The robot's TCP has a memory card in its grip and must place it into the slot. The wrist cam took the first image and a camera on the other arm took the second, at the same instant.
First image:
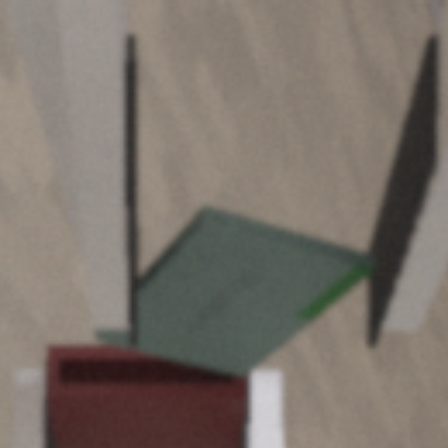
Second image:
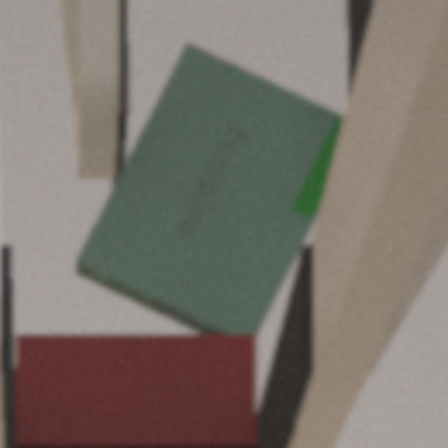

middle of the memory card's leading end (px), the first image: (171, 352)
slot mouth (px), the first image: (147, 371)
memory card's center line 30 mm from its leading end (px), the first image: (284, 246)
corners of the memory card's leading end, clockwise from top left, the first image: (94, 326), (244, 362), (244, 377), (94, 341)
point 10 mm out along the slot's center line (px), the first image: (147, 338)
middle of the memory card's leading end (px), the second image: (161, 310)
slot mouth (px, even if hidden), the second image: (133, 354)
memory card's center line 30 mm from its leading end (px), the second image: (265, 102)
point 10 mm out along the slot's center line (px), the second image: (133, 276)
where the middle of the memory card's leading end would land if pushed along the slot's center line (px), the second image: (161, 355)
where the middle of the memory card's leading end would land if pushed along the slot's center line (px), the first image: (170, 370)
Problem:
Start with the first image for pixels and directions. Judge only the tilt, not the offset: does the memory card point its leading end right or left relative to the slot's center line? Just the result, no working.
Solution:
left
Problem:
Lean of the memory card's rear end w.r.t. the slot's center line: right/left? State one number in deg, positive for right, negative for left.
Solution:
26
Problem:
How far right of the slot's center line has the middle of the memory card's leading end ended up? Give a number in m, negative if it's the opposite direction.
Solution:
0.003
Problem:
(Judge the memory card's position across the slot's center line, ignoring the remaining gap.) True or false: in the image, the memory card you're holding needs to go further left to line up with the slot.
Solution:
True
